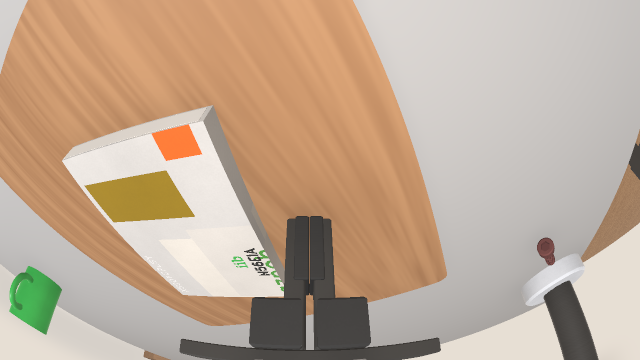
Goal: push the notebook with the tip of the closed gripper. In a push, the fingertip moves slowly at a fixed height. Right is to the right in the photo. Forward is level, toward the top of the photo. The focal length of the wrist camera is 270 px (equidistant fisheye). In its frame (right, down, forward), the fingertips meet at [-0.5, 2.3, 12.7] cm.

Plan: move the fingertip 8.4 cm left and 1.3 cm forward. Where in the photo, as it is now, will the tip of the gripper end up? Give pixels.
[144, 210]

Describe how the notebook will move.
It slides, and turns counterclockwise by about 20° (seen from above).

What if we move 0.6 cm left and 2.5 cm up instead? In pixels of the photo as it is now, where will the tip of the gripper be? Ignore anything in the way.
[295, 275]

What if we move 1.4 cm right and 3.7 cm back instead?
[335, 266]

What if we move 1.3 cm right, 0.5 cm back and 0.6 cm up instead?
[337, 244]
